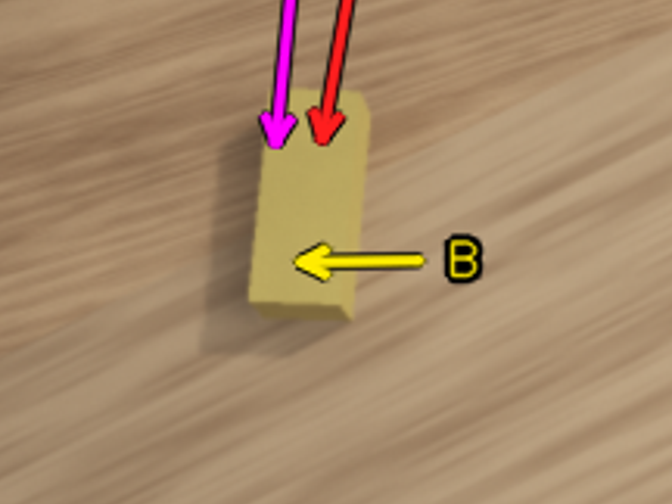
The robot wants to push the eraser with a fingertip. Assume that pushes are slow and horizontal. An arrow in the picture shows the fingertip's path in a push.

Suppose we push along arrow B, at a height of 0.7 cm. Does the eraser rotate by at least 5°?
Yes.
